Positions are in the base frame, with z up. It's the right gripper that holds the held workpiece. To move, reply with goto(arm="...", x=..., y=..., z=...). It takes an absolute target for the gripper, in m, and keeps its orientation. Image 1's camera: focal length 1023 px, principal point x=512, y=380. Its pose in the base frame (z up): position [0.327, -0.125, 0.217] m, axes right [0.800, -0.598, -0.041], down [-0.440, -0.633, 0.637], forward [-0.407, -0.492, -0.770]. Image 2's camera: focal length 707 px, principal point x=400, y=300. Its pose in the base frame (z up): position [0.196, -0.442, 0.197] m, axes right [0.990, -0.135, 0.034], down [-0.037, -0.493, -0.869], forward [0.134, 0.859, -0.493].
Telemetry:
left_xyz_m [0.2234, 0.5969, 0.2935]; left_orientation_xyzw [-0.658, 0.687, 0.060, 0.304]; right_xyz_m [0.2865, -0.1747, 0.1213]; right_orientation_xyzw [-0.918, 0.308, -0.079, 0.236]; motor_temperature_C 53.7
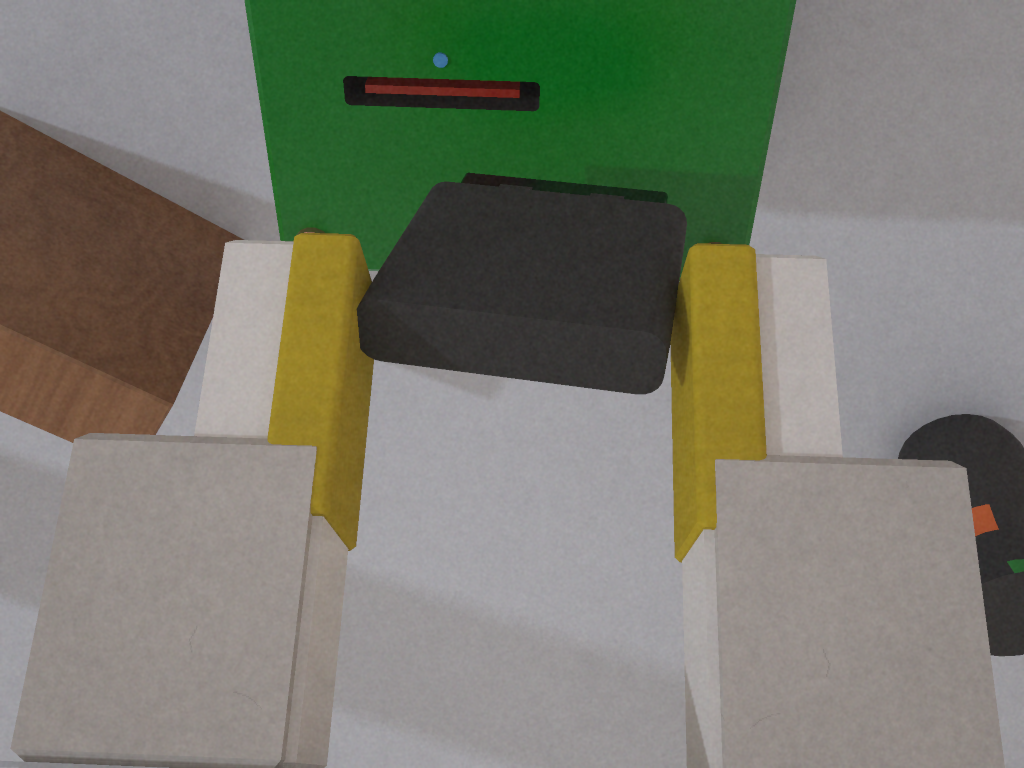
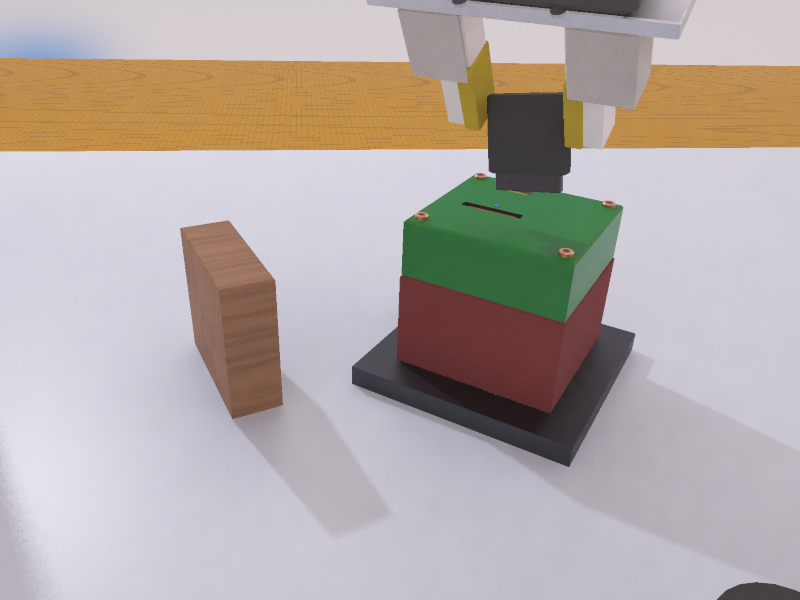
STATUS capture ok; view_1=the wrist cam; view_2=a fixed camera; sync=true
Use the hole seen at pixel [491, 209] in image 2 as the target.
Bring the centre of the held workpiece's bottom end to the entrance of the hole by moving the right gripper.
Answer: goto(arm="right", x=0.2768, y=-0.1583, z=0.1063)
